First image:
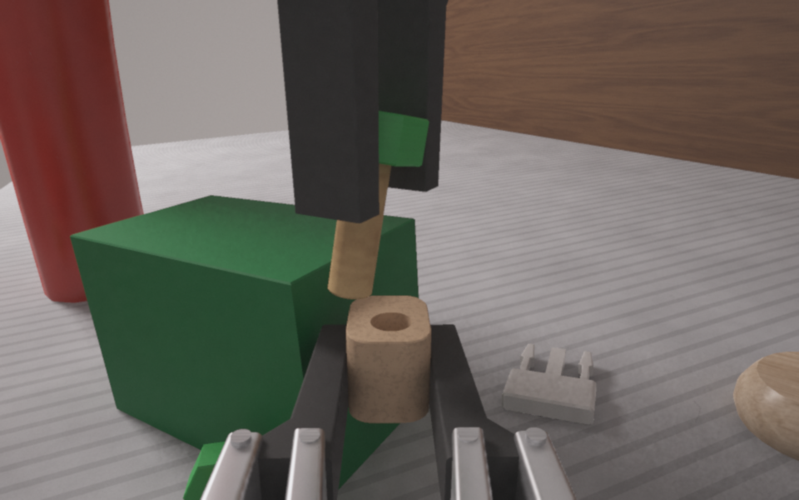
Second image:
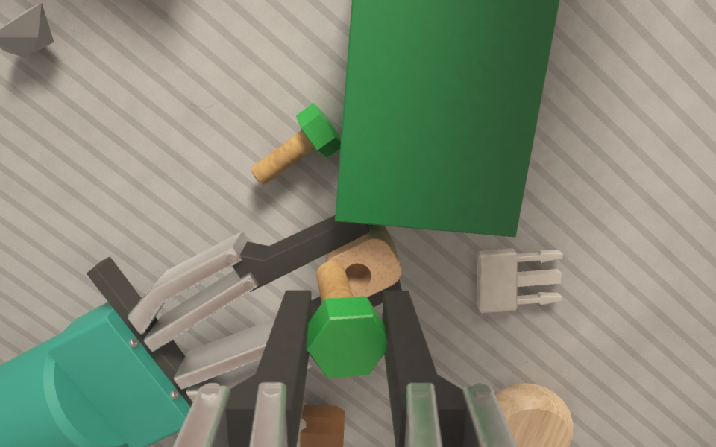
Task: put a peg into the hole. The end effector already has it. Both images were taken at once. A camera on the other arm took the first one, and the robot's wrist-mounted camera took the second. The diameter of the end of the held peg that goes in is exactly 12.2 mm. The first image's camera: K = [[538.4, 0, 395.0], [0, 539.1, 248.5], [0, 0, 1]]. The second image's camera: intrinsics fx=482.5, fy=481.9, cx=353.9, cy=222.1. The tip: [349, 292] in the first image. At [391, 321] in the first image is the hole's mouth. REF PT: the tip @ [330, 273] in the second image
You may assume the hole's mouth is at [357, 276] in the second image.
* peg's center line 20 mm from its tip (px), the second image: [337, 299]
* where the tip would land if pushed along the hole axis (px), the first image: [350, 332]

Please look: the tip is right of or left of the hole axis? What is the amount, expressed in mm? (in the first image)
12 mm left

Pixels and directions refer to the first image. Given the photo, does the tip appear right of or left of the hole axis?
left
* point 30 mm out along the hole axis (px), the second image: [358, 309]

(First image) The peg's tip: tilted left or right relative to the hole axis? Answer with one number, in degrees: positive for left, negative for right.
9.0

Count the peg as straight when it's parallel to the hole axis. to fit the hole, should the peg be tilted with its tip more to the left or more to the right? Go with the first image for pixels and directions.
right

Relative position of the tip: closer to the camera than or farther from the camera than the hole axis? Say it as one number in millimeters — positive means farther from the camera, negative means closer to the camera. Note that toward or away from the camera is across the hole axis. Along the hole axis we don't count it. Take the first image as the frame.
-6

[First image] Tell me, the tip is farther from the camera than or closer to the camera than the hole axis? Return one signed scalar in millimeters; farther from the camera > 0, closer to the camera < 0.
-6
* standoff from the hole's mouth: 12 mm
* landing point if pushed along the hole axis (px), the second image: [331, 261]
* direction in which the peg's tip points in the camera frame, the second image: [-0.17, -0.40, 0.90]
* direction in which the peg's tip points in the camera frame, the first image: [-0.15, 0.96, 0.23]

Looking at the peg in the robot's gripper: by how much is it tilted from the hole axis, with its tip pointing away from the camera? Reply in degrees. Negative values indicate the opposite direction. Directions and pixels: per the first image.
-5.5

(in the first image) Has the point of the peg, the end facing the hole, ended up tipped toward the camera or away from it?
Toward the camera
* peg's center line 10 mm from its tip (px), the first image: [354, 258]

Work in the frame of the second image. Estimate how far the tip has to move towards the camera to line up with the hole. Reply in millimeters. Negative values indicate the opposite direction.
-7
